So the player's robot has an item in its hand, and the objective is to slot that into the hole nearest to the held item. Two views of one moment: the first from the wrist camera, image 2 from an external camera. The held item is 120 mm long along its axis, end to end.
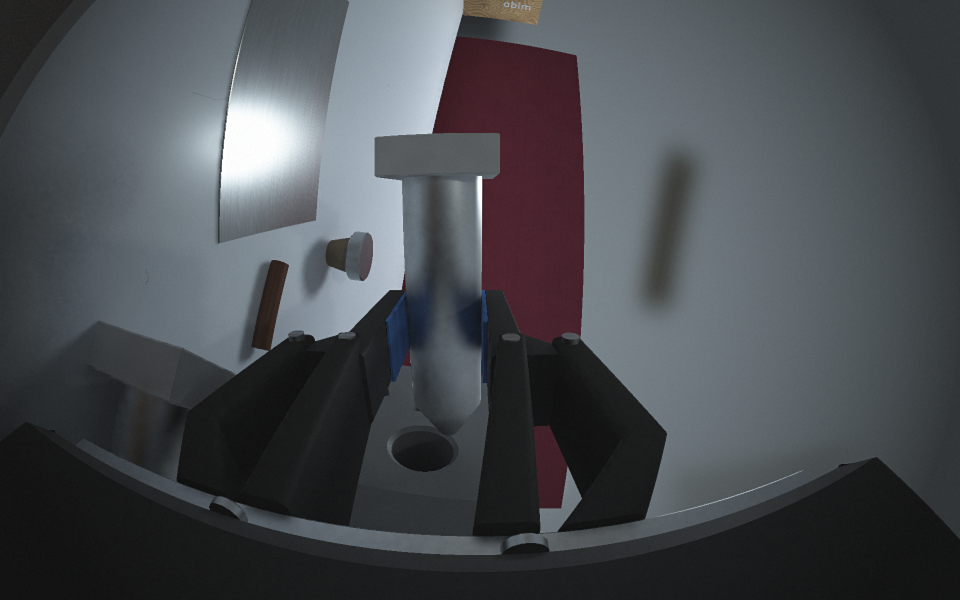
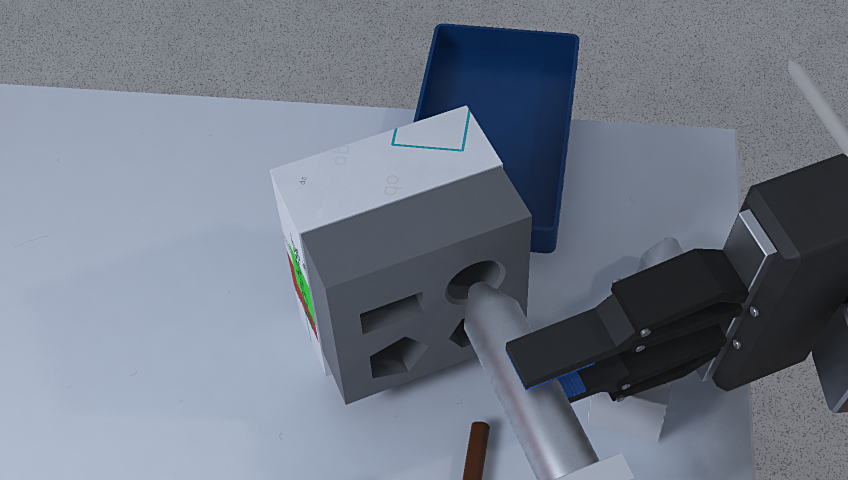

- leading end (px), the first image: (448, 429)
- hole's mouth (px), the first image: (422, 447)
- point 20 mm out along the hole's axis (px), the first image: (425, 412)
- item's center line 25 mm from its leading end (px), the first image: (446, 382)
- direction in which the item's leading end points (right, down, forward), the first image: [0.00, 0.96, 0.28]
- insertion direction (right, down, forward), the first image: [-0.13, 0.95, 0.28]
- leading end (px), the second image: (476, 286)
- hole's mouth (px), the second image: (475, 283)
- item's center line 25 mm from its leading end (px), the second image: (498, 329)
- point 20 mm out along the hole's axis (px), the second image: (492, 313)
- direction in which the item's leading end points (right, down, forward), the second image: [-0.38, -0.79, 0.48]
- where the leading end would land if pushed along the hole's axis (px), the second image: (468, 272)
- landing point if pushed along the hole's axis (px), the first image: (447, 445)

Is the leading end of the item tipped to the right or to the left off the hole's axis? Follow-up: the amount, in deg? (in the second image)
2 degrees right

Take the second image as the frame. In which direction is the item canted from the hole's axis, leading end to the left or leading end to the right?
right

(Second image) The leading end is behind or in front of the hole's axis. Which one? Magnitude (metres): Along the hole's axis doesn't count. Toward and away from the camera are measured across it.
0.0114 m in front

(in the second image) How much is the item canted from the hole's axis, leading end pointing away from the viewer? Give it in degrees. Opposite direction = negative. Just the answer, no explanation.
-7
